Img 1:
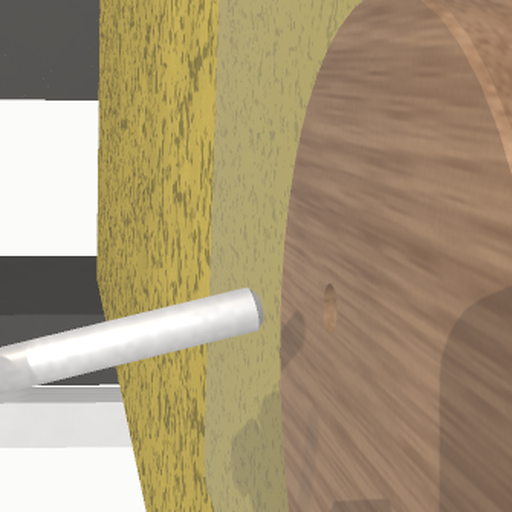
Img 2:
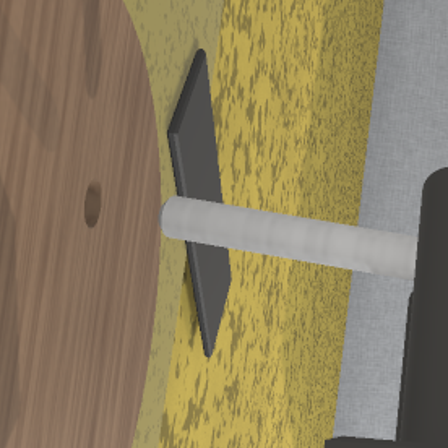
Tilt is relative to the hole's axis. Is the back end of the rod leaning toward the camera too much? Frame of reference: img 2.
Yes

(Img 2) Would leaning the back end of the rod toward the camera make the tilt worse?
Yes

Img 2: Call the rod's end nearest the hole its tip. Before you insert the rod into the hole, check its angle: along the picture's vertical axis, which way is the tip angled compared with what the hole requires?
Up
